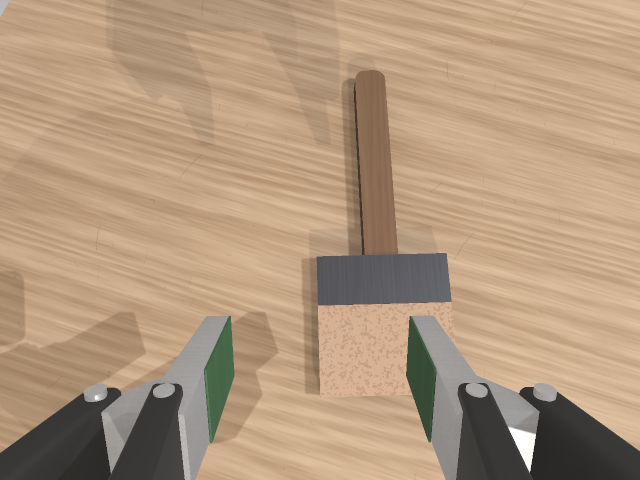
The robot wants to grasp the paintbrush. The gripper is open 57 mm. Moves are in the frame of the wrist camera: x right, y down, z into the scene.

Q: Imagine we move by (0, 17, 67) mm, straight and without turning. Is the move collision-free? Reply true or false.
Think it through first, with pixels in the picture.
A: Path of the gripper's tip: (320, 346) to (320, 348)
Height above the table: 93 mm to 24 mm
Nothing is in the way.
Answer: true

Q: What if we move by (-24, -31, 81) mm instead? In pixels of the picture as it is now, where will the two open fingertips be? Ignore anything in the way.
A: (218, 247) and (329, 246)

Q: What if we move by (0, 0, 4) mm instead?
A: (235, 343) and (405, 343)

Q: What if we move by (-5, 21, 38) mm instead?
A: (240, 373) and (377, 373)

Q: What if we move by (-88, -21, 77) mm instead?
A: (88, 268) and (201, 268)
